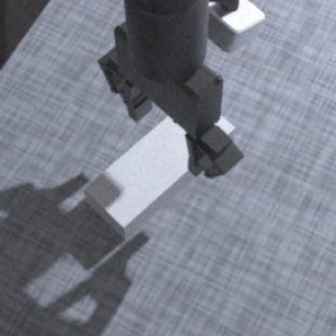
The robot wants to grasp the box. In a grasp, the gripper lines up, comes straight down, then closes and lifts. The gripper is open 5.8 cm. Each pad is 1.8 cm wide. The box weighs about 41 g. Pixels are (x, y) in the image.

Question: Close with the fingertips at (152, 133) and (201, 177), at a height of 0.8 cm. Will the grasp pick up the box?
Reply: Yes
